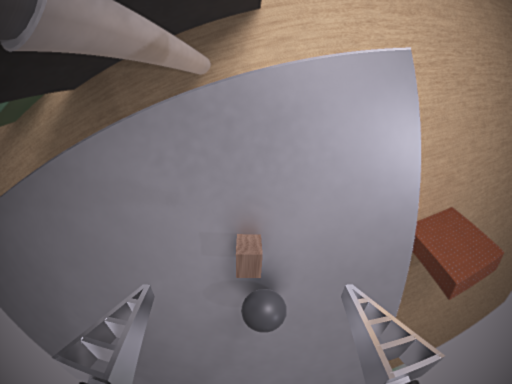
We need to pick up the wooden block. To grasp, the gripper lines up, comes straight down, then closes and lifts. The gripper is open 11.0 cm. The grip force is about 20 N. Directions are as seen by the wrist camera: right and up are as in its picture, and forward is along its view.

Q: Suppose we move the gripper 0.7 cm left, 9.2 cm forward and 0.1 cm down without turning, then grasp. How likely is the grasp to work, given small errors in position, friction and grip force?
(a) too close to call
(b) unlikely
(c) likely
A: c

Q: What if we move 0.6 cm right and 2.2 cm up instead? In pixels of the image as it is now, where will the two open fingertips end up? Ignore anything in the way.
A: (158, 256) and (356, 254)

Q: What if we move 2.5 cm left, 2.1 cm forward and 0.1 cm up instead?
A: (132, 273) and (295, 278)

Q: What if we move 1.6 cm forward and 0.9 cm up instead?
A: (160, 269) and (335, 269)

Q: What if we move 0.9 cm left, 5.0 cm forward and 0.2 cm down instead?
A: (168, 267) and (309, 268)

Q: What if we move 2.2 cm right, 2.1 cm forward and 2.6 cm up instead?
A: (195, 242) and (364, 239)

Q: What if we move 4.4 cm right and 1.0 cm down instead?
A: (227, 313) and (401, 296)

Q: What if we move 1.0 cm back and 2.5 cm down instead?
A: (151, 334) and (343, 334)

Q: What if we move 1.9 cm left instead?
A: (125, 286) and (312, 293)
